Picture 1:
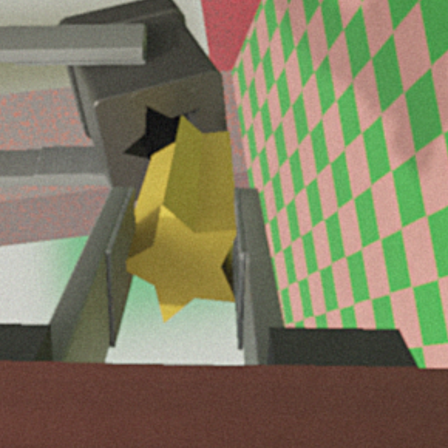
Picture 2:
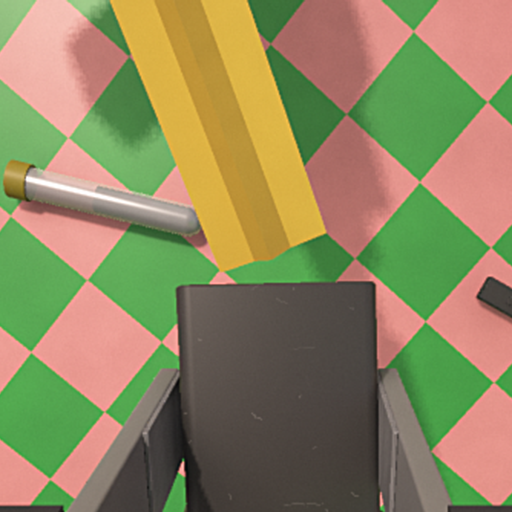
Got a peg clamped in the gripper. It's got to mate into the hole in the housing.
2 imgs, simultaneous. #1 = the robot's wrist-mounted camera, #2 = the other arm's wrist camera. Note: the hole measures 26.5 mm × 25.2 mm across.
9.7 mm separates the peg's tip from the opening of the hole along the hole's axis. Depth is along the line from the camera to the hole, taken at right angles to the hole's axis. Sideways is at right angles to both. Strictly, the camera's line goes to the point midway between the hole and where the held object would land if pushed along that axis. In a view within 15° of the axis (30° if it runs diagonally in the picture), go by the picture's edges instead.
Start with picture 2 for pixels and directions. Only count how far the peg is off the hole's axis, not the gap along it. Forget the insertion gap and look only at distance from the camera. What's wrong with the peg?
Too far from the camera.

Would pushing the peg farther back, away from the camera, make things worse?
Yes

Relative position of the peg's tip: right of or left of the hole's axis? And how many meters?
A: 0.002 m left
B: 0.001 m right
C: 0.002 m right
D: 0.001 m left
B

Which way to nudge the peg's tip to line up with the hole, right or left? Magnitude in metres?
0.001 m left

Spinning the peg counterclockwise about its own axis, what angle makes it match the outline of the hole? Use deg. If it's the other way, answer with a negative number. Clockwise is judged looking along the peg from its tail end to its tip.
+9

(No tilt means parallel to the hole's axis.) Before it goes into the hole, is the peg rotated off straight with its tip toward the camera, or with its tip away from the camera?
It's rotated with its tip away from the camera.

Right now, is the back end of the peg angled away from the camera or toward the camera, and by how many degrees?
Toward the camera, 17 degrees

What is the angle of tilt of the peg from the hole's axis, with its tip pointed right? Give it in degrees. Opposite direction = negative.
+19

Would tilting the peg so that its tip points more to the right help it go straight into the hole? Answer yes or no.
no
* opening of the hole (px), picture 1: [166, 141]
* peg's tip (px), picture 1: [194, 156]
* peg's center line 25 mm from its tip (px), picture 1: [192, 178]
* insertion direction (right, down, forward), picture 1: [-0.27, -0.64, 0.72]
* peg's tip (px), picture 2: [273, 250]
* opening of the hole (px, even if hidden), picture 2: [271, 293]
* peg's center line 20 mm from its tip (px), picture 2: [237, 154]
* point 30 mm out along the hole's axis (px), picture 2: [266, 141]
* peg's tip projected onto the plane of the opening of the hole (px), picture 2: [275, 296]
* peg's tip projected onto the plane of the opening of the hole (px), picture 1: [185, 139]
